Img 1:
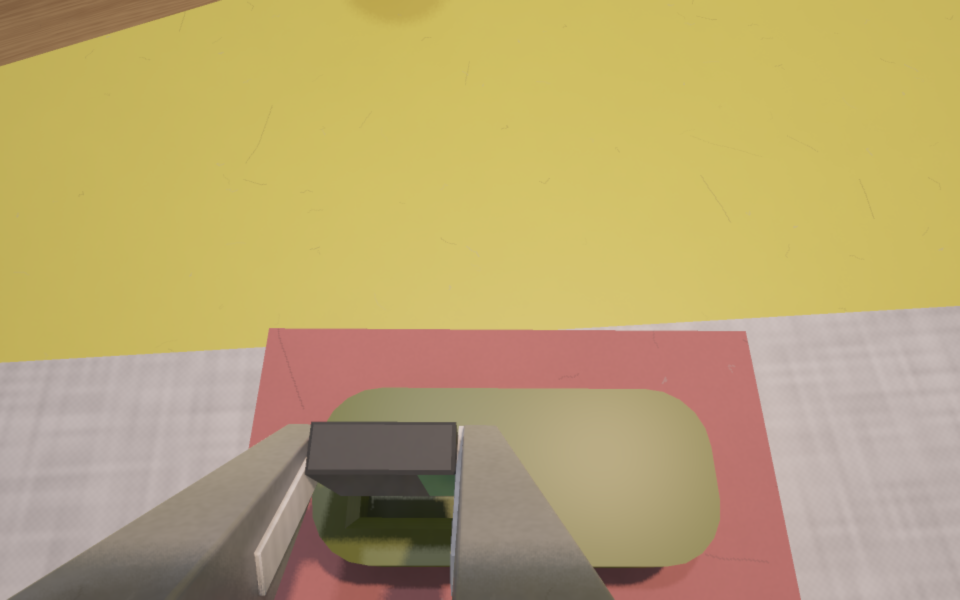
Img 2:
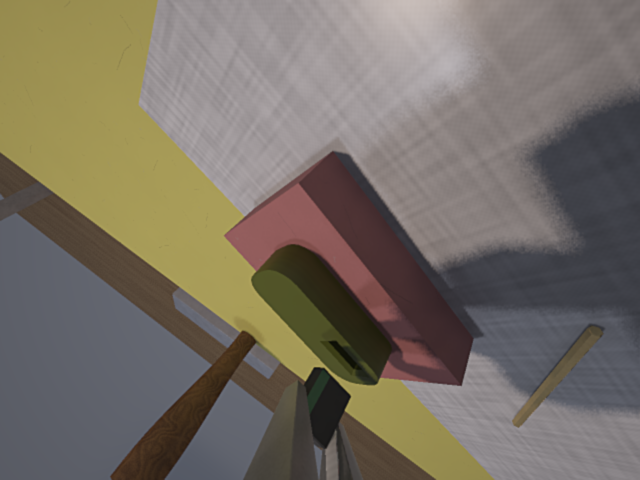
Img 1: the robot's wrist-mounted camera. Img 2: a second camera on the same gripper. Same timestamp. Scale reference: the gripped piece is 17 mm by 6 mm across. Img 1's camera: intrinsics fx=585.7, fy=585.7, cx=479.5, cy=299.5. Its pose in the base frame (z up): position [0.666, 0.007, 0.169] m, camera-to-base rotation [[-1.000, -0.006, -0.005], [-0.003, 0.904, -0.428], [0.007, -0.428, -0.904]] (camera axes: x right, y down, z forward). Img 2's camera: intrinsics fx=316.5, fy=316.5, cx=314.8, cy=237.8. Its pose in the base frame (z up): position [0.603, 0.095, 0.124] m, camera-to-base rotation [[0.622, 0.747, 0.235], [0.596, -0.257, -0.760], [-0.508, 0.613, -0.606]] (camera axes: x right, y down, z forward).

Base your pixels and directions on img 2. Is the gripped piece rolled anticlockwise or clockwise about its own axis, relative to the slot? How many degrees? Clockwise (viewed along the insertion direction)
0°
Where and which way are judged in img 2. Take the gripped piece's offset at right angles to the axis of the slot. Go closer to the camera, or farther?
Closer.
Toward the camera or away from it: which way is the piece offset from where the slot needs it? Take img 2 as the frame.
Away
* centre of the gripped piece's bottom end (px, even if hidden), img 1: (402, 475)
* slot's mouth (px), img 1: (416, 493)
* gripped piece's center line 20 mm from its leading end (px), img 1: (381, 447)
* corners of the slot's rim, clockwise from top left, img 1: (361, 470), (472, 471), (472, 517), (357, 516)
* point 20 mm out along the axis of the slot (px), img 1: (401, 473)
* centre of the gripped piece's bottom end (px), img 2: (333, 380)
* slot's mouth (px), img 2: (344, 359)
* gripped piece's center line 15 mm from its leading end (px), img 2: (313, 418)
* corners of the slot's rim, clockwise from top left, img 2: (324, 343), (336, 343), (363, 374), (351, 373)
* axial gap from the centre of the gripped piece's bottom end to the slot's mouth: 9 mm
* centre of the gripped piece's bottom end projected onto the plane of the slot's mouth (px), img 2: (343, 360)
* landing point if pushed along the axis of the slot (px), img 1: (408, 483)
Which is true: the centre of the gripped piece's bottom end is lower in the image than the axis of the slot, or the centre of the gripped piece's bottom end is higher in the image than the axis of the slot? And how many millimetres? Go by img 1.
higher, 1 mm
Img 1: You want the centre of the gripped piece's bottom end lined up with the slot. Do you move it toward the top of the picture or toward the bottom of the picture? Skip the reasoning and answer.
down
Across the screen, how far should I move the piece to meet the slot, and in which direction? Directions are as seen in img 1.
1 mm to the right
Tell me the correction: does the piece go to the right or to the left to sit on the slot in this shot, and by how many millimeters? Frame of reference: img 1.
To the right, 1 millimeter
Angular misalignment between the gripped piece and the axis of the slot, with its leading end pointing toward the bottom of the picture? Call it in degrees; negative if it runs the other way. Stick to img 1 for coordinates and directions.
0
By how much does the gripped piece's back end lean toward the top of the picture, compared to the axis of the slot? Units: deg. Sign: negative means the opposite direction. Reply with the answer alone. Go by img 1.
0
